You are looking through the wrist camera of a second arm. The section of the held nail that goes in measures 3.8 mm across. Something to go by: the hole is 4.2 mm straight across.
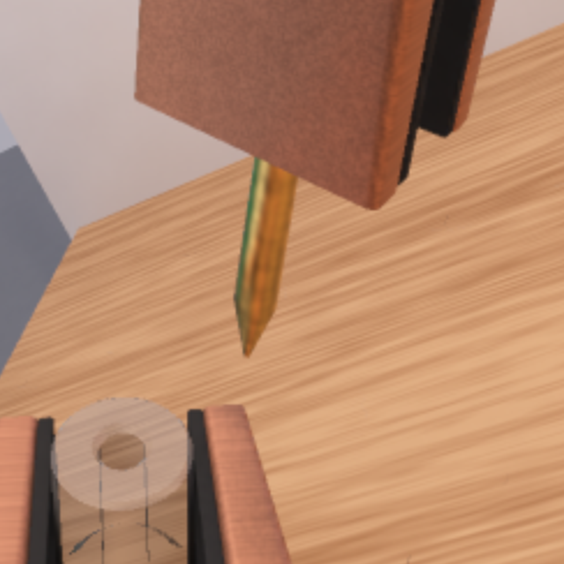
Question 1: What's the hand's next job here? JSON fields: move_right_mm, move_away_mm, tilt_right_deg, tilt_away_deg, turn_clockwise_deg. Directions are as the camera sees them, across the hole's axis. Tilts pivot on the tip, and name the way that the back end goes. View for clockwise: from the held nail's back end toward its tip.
{"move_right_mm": -11.2, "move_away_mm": -2.5, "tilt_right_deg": -7, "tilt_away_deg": 5, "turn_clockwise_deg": 0}
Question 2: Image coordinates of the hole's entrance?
(121, 445)
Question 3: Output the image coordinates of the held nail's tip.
(246, 355)
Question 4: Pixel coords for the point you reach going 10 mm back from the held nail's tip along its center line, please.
(261, 259)
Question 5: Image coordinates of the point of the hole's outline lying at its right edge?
(145, 445)
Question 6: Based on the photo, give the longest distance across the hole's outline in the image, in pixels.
47
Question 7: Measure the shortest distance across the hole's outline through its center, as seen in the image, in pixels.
37
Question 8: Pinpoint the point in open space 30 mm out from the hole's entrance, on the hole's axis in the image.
(111, 124)
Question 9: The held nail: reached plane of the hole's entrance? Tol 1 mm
no
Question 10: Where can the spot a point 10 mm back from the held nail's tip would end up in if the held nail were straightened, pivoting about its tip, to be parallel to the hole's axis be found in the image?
(246, 252)
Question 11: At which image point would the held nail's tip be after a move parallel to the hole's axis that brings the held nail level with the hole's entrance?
(247, 424)
